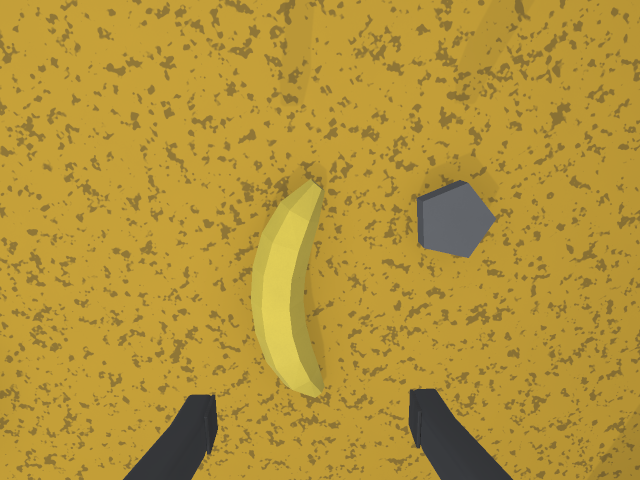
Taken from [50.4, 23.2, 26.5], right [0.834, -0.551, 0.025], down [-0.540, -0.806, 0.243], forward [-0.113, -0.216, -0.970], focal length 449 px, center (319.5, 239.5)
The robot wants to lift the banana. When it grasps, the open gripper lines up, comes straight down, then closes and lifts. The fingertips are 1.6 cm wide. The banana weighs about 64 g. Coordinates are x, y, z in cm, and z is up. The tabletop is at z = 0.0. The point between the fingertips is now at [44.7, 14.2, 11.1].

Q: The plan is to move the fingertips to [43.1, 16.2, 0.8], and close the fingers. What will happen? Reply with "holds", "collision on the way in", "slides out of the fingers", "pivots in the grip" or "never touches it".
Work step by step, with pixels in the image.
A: Open fingertips: [210, 296] and [333, 293]
Their height above the table: 0.8 cm
Way in: clear.
The fingers overlap it by 1.9 cm from their tips.
Width at the pads: 3.1 cm
Once gripped, the pads press on it head-on.
Weight: about 64 g
Center of mass: [286, 299], 0.6 cm horizontally from the middle of where it's gripped
The pads can hold that.
Answer: holds
